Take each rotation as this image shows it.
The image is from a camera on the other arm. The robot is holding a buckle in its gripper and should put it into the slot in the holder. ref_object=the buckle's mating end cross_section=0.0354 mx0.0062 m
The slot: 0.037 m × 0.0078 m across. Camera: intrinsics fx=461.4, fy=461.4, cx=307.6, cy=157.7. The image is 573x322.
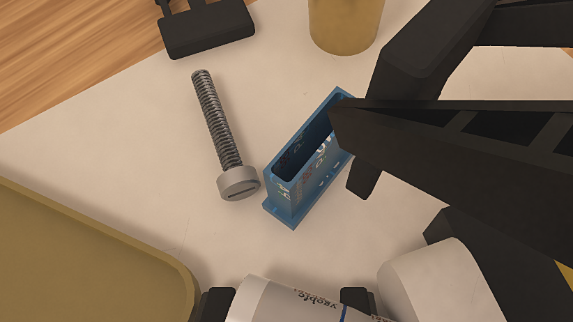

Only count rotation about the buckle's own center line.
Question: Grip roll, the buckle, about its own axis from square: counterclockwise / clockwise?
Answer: counterclockwise
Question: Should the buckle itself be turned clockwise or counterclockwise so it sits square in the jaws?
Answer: clockwise
